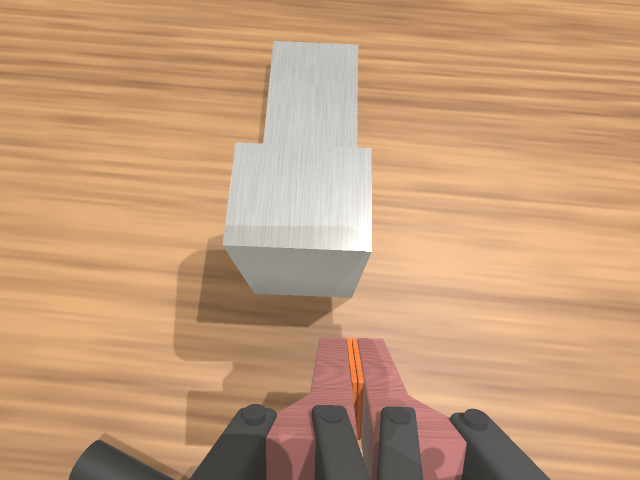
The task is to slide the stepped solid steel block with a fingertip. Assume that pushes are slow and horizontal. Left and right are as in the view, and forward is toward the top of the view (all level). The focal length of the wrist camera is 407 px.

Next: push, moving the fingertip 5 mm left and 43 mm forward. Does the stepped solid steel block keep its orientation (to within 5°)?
Yes

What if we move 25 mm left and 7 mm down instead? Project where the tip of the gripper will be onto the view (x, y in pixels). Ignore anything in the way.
(265, 364)

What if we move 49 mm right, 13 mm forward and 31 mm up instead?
(579, 295)

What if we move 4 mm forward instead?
(349, 350)

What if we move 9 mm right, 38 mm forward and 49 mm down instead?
(359, 276)

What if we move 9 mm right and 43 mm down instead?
(365, 369)

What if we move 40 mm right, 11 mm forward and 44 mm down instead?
(441, 341)

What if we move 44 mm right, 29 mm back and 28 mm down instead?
(478, 459)

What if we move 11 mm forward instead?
(349, 326)
